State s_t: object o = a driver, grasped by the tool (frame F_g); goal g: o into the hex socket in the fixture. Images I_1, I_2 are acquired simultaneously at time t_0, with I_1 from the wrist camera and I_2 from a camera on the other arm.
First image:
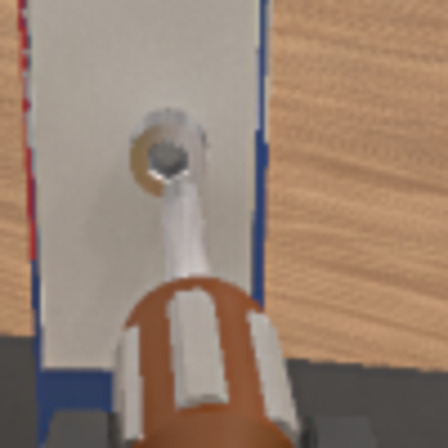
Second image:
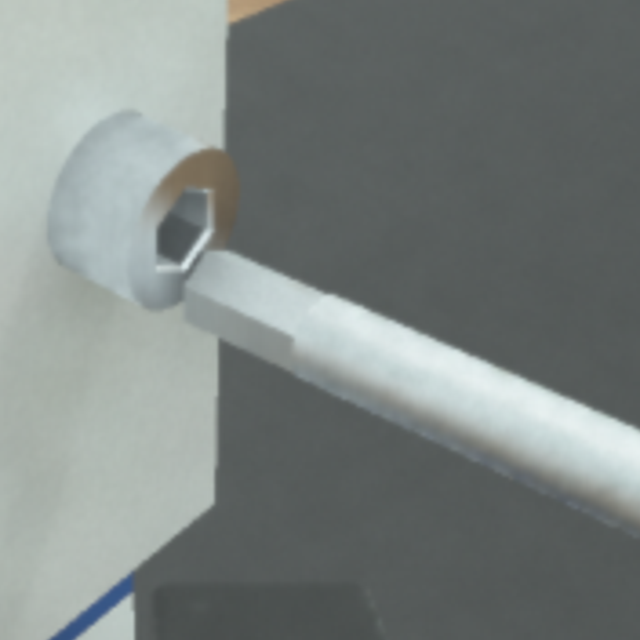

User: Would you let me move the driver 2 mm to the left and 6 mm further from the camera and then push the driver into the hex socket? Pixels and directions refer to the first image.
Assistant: Not yet. That move goes the wrong way. Swing the driver's rear end 2° to the left, pivoting on its tip. Move the driver 2 mm to the left and 6 mm nearer to the camera. Then guide it straight in.
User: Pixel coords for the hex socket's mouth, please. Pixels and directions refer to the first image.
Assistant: [168, 160]
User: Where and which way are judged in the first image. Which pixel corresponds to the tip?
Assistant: [179, 195]
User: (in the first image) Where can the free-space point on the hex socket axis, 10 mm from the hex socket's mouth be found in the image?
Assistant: [167, 180]
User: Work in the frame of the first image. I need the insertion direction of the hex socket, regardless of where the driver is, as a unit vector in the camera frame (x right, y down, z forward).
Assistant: [-0.02, -0.50, 0.87]
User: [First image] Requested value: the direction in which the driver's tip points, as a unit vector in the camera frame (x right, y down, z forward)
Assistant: [-0.06, -0.50, 0.87]
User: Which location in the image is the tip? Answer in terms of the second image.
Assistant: [202, 284]
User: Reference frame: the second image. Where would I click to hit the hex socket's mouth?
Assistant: [185, 230]
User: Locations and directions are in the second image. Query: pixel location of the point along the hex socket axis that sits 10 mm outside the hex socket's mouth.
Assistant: [297, 284]
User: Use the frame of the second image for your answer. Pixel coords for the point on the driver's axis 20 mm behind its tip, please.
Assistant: [438, 392]
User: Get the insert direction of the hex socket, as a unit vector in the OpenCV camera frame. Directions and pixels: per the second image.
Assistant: [-0.74, -0.36, 0.57]
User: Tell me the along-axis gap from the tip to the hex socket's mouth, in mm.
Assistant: 0 mm
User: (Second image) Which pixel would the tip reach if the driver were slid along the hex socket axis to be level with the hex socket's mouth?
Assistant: [199, 282]
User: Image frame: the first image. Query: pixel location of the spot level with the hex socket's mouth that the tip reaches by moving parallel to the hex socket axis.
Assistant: [179, 195]
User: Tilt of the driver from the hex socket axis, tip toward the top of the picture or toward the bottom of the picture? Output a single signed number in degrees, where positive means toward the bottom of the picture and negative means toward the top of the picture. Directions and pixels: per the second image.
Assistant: 2
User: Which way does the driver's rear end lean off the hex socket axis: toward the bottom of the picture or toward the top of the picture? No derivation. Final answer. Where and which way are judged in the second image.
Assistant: up
